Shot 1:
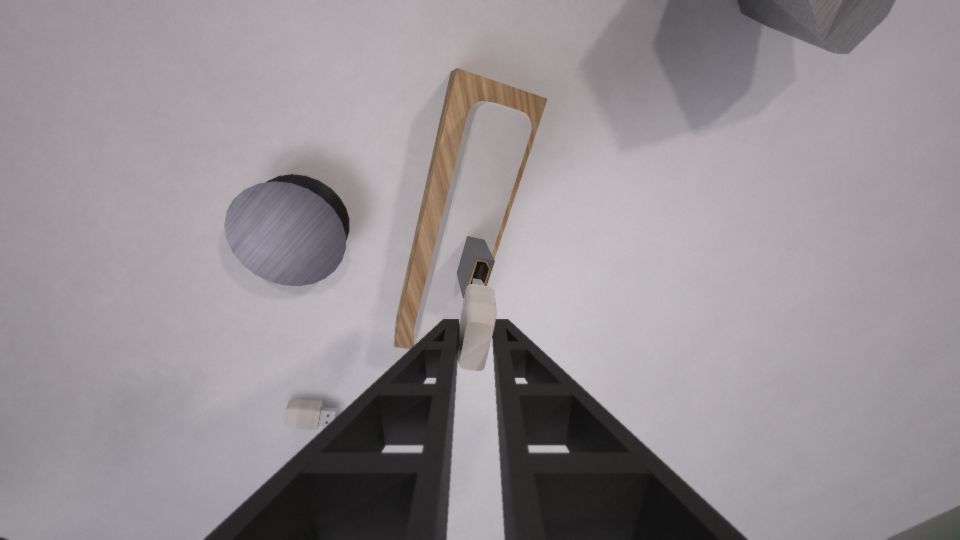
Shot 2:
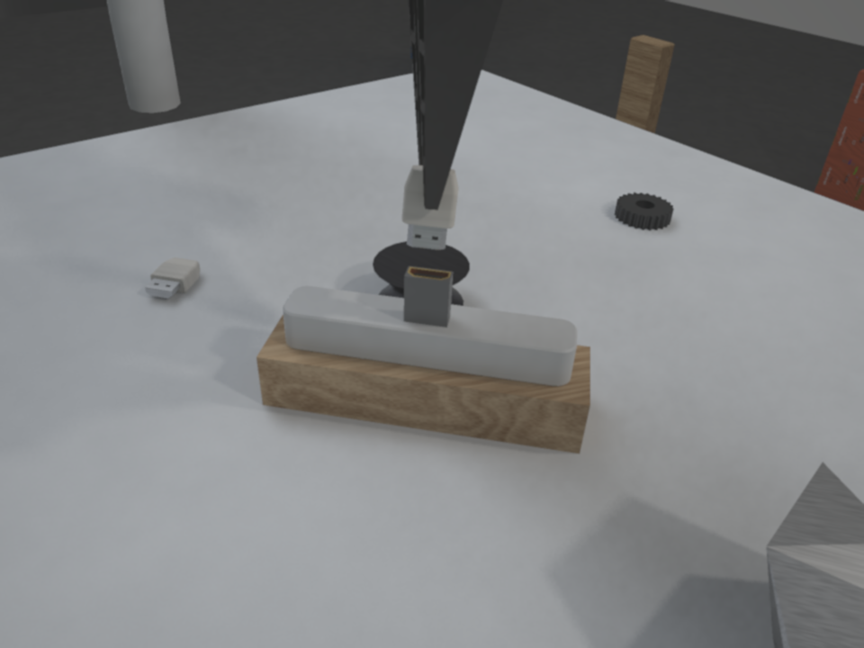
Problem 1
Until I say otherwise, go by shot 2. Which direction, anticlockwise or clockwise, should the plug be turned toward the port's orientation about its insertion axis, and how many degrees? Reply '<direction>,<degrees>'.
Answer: clockwise,5
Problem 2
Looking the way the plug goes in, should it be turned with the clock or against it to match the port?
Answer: With it
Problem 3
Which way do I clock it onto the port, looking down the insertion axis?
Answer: Clockwise
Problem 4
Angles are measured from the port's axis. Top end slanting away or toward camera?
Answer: away
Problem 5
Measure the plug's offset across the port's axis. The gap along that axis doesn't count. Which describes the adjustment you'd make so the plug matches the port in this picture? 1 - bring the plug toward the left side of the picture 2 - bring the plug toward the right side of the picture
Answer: 2
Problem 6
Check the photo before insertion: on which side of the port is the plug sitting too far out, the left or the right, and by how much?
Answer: The left, 1.5 mm
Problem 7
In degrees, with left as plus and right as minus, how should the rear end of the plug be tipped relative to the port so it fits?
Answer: +3°
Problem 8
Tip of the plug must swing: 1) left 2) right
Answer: 2
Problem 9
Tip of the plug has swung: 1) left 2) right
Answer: 1
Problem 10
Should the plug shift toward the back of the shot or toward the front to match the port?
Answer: Toward the front
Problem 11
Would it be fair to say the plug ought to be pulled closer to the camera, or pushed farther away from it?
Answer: pulled
